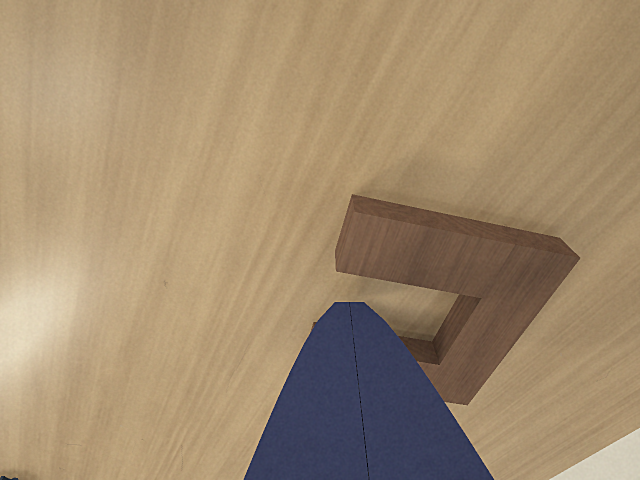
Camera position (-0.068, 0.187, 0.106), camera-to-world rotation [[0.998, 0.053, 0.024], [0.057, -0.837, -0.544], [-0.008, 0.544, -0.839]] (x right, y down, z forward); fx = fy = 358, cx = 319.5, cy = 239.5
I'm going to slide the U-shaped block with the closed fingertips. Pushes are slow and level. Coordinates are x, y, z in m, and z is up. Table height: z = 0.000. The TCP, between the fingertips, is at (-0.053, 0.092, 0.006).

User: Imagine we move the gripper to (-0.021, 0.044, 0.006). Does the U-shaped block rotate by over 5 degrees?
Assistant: Yes

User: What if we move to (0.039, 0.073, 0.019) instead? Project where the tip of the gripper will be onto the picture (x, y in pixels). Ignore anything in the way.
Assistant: (583, 381)
